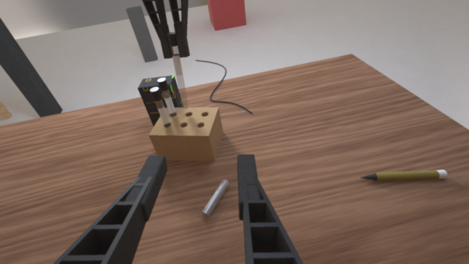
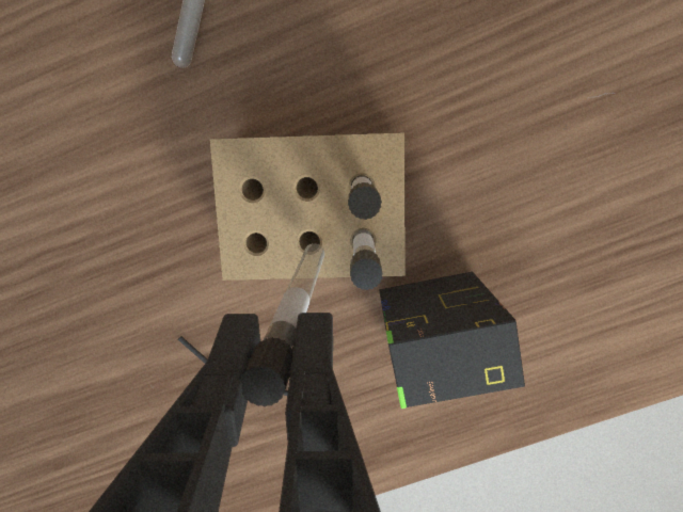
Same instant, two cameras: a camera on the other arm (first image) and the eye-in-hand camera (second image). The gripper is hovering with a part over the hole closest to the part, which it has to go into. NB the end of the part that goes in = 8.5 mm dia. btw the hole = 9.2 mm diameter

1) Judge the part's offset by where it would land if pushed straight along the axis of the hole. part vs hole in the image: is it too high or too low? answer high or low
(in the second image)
low
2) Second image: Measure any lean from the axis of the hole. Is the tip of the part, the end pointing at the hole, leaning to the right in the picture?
Yes
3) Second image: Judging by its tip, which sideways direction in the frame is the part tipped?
Right
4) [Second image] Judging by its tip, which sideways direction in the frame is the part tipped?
Right
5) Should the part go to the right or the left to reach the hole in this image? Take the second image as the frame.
The left
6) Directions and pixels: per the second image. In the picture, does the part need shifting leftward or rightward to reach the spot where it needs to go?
It needs shifting leftward.
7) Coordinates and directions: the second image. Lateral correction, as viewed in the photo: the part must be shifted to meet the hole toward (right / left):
Left
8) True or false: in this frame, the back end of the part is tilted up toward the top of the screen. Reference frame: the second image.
False
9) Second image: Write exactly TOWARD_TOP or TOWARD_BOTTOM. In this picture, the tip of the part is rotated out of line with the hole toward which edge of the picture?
TOWARD_TOP
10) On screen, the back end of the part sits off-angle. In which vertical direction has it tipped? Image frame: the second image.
Down
